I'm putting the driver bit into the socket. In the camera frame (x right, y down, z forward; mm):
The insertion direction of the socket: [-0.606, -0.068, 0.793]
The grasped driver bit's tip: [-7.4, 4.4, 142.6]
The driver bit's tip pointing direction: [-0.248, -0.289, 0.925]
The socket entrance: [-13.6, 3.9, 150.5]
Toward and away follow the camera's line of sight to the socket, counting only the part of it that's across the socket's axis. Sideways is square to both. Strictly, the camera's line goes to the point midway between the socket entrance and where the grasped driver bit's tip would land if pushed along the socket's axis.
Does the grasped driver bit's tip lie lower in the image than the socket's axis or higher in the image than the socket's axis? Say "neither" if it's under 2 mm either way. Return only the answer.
neither

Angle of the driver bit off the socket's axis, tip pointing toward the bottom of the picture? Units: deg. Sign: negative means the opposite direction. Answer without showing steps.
-16

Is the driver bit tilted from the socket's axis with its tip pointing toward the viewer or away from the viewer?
away
